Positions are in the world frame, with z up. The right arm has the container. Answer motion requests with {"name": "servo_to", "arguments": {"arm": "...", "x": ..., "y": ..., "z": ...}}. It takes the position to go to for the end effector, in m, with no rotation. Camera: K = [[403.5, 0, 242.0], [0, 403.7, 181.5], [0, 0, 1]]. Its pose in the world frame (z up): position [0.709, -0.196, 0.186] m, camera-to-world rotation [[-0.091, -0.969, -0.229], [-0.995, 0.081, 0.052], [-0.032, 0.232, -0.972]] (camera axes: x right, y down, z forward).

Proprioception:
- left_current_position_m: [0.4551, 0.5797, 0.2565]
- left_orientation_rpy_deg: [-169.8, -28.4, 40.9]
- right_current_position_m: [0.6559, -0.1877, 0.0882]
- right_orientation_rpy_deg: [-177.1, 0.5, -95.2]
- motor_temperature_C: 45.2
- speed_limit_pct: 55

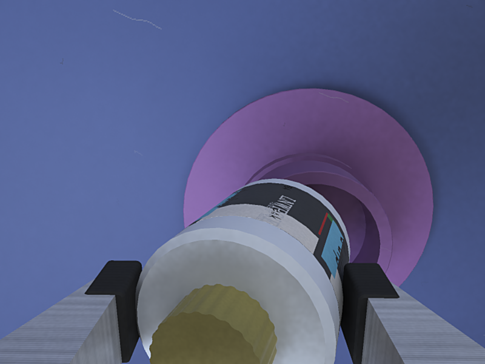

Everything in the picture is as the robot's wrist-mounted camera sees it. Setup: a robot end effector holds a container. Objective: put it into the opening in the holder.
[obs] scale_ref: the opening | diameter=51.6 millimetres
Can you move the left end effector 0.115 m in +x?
{"name": "servo_to", "arguments": {"arm": "left", "x": 0.5701, "y": 0.5797, "z": 0.2565}}

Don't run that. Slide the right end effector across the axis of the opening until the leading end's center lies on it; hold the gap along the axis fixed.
{"name": "servo_to", "arguments": {"arm": "right", "x": 0.6486, "y": -0.2011, "z": 0.0882}}
